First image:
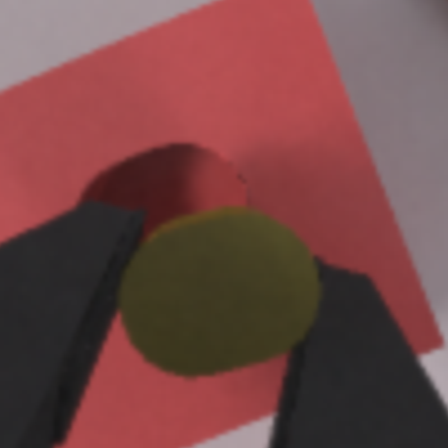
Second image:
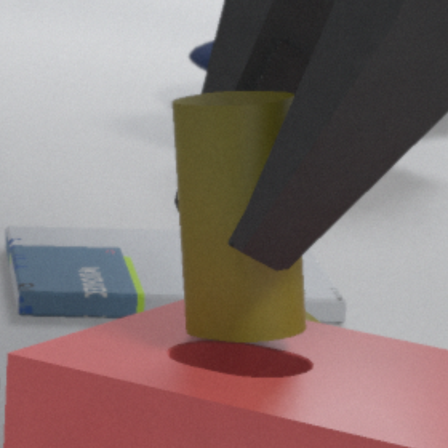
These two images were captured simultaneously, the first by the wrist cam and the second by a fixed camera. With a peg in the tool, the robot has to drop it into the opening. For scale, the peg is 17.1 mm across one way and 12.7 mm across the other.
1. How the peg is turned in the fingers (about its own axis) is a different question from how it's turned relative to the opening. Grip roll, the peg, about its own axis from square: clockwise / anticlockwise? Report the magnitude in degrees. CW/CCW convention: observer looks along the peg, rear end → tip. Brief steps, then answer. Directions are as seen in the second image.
Across its tip, its midline runs from (198, 324) to (294, 336)
Square in the fingers, that would run from (224, 319) to (268, 341)
So it's rolled about 29° anticlockwise
Answer: Anticlockwise, 29°
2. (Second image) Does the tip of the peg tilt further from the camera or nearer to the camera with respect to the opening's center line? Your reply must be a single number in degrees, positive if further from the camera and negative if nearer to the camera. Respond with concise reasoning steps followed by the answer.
If it were straight, the peg would be seen about 76° from end-on
It's seen about 78° from end-on
Its rear end leans 78 - 76 = 2° further from the camera, so its tip points nearer to the camera
Answer: -2
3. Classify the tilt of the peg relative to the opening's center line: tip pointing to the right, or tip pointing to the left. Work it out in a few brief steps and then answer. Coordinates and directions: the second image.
Tip at (245, 330)
30 mm back along its center line: (233, 107)
If it were straight, that would be at (261, 108)
The difference has a component of 28.0 px to the left
At about 7.67 px/mm, that's 28.0 / 7.67 = 3.7 mm
Its rear end leans asin(3.7 / 30) = 7° that way, so its tip points to the right
Answer: Right
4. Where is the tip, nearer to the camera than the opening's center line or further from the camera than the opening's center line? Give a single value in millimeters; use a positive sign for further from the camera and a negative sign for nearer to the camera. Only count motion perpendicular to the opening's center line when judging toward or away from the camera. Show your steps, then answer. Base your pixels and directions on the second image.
Tip at (245, 330), opening at (239, 358)
Gap along the axis ≈ 1.9 mm
Pushed straight in, it lands at (244, 344)
Its miss has a component of 14.8 px further from the camera
Scale that way ≈ 1.91 px/mm
Offset = 14.8 / 1.91 = 7.7 mm
Answer: 7.7
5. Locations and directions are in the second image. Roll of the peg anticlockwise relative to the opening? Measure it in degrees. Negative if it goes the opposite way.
-8
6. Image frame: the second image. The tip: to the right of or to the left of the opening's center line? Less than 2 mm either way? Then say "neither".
neither
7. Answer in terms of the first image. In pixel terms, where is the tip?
(214, 270)
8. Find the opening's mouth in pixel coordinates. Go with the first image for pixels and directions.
(161, 221)
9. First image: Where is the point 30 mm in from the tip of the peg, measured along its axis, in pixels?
(219, 294)
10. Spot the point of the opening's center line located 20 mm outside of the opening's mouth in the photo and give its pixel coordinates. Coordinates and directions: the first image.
(134, 245)
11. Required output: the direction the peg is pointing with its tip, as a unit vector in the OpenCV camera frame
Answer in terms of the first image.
[-0.22, -0.08, 0.97]
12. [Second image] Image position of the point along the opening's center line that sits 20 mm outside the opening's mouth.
(250, 209)
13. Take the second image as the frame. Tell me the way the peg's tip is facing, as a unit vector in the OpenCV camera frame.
[0.09, 0.96, 0.26]
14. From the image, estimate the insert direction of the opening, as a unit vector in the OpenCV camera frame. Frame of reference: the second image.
[-0.02, 0.95, 0.31]
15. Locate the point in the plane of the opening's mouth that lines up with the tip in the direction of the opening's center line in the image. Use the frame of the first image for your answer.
(216, 267)
